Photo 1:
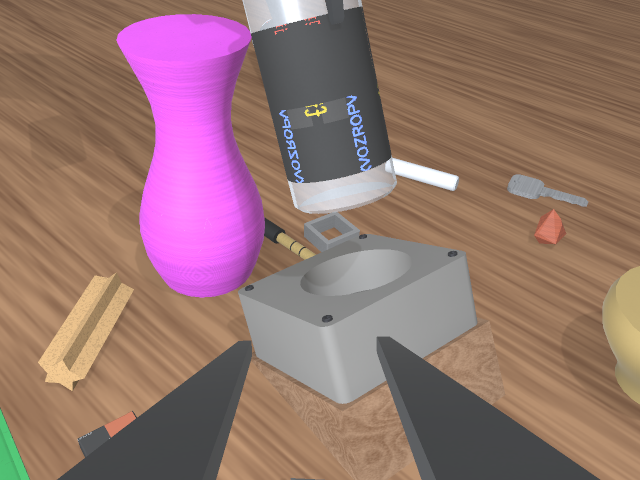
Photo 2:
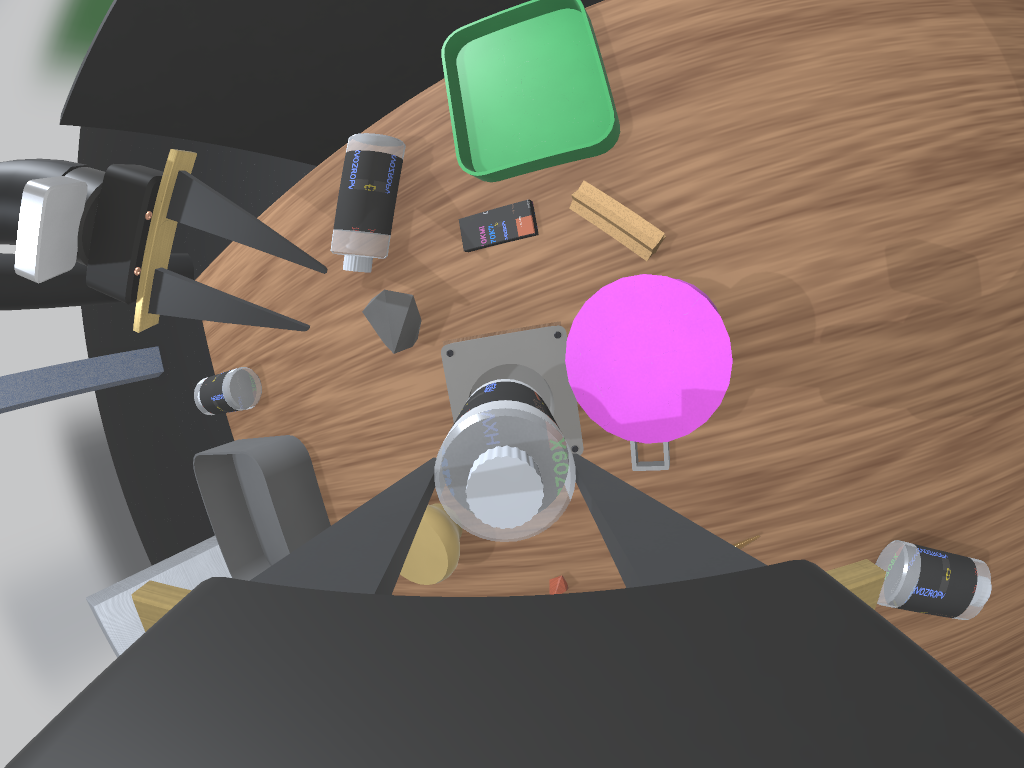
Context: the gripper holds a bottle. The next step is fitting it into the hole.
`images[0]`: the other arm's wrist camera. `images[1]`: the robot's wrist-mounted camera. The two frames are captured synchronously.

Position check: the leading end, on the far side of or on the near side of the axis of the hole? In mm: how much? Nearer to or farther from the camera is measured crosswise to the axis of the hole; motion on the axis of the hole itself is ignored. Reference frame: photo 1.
near side, 2.6 mm
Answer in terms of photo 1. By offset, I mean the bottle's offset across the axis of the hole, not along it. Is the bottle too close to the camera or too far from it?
Too close
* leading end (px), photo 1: (346, 197)
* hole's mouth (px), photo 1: (355, 270)
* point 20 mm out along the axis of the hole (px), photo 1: (346, 230)
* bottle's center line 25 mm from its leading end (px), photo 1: (333, 141)
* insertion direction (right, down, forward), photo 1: [0.22, 0.93, 0.29]
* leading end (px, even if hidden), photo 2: (505, 422)
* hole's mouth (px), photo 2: (511, 407)
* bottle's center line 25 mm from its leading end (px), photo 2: (505, 432)
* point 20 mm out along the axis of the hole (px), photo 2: (511, 413)
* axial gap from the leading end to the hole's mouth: 35.8 mm
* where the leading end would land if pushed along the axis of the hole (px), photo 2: (505, 410)
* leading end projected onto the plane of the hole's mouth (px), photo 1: (362, 271)
